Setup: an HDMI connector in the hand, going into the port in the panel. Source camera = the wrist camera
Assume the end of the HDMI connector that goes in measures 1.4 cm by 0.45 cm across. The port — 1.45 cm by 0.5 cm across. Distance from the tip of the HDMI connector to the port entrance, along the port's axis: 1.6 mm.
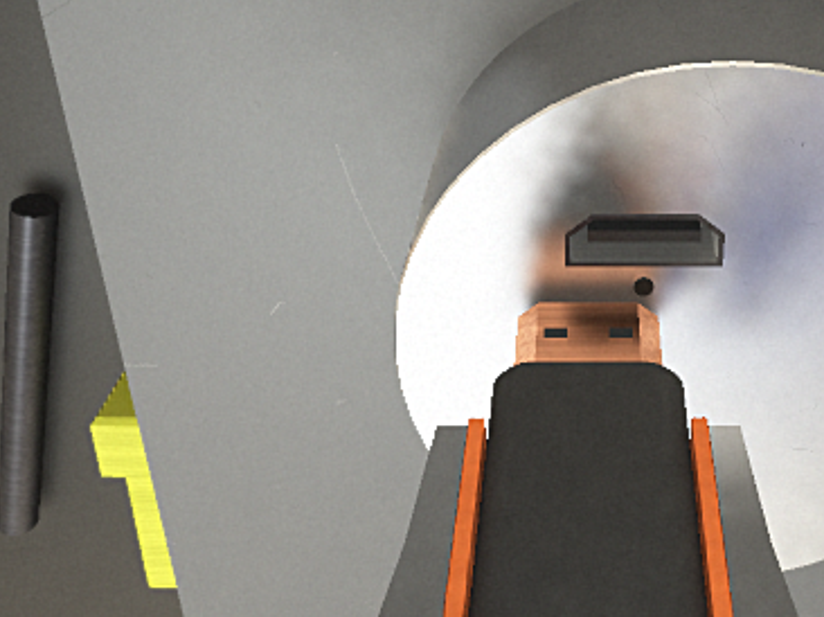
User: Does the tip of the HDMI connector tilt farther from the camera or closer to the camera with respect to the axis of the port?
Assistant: closer
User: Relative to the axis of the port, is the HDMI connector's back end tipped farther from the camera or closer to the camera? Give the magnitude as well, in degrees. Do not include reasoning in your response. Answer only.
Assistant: farther, 6 degrees
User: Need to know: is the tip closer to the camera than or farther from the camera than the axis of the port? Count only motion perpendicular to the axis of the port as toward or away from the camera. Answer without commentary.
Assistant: farther
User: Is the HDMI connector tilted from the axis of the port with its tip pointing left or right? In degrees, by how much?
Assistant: right, 1 degree
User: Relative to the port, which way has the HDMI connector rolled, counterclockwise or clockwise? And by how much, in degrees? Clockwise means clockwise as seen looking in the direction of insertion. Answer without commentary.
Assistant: 0 degrees
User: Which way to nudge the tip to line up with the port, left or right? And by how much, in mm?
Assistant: right, 6.0 mm
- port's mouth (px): [644, 240]
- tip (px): [588, 318]
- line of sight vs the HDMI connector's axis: 44 degrees
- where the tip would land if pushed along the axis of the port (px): [588, 308]
